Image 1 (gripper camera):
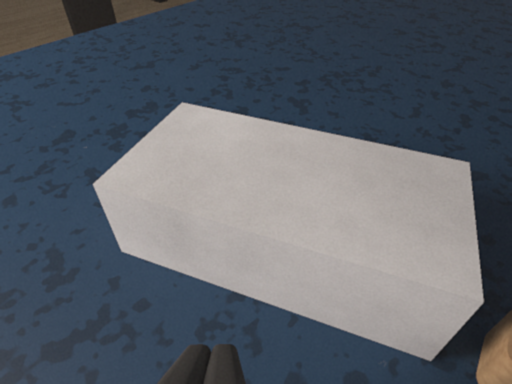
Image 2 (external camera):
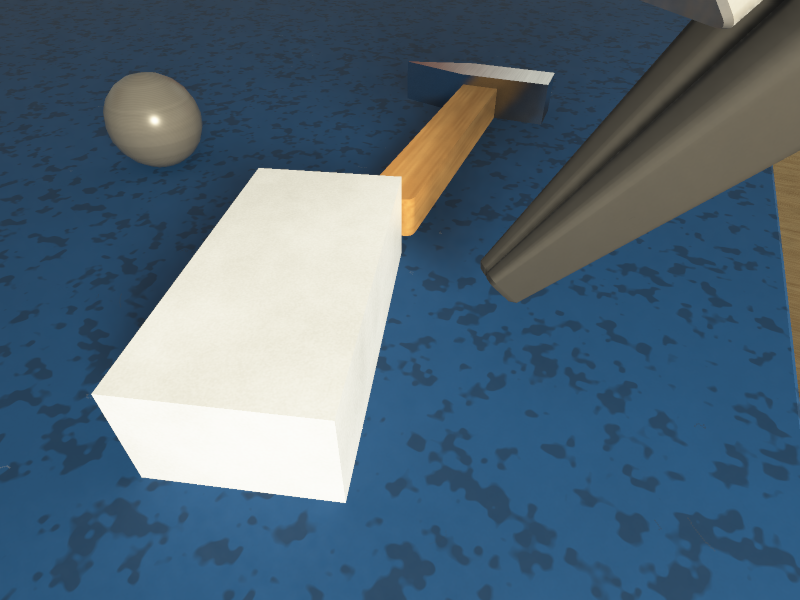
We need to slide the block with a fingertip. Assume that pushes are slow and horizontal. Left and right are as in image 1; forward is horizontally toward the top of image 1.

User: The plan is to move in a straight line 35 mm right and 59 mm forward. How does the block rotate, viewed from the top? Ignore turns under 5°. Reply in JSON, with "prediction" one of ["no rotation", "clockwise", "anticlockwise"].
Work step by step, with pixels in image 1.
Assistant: The push goes from (212, 374) to (322, 205).
In image 1, it goes mostly up.
The center of mass is at (285, 209). Projected to the push's height, it's at (287, 186).
The push's line passes right of the center of mass.
Pushing up, right of the center of mass, turns it counterclockwise.
Answer: {"prediction": "anticlockwise"}

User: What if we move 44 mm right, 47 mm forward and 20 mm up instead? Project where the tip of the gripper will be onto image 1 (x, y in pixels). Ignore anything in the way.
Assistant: (363, 185)
